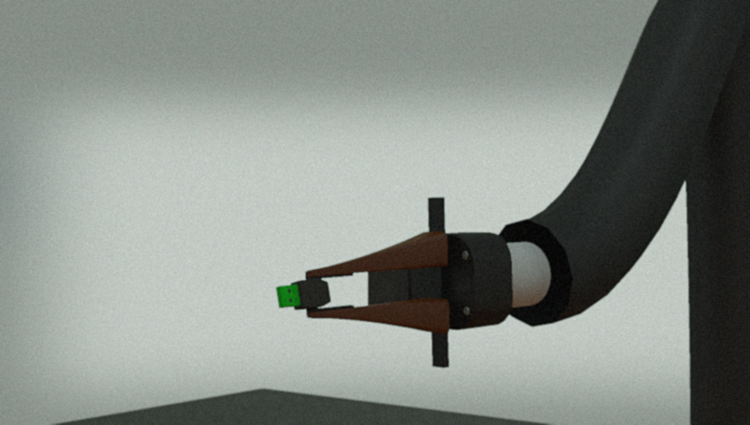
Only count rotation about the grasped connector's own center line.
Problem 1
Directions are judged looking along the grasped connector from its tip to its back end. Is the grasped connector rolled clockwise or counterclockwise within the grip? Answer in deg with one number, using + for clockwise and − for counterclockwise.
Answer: -13
